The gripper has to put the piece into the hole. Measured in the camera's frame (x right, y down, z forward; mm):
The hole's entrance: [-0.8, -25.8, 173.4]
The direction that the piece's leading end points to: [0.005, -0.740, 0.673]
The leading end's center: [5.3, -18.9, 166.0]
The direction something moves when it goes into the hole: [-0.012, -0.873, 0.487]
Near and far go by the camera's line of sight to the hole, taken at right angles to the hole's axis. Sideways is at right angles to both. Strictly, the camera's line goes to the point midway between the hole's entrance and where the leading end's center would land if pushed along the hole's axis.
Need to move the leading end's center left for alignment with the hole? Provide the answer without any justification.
yes
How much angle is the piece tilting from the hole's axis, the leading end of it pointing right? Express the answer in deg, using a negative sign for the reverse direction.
1
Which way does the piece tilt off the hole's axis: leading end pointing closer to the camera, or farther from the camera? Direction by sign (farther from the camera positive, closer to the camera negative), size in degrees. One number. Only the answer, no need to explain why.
13
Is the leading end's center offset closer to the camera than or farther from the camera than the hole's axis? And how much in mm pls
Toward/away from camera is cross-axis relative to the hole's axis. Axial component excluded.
2.9 mm closer
